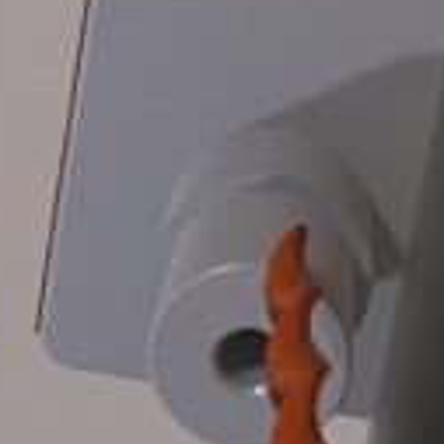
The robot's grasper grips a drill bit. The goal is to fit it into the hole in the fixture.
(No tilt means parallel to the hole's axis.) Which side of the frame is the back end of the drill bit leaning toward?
Right
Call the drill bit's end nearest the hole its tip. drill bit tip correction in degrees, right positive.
4
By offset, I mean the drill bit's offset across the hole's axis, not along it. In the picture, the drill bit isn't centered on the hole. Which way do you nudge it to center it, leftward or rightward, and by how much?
Leftward, 2.6 mm
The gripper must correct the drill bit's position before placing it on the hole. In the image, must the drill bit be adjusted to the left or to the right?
To the left
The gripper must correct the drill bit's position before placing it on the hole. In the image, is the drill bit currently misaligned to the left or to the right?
To the right
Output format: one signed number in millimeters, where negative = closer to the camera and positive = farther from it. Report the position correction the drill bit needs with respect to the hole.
12.3
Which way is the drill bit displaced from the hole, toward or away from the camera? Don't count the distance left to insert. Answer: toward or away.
toward
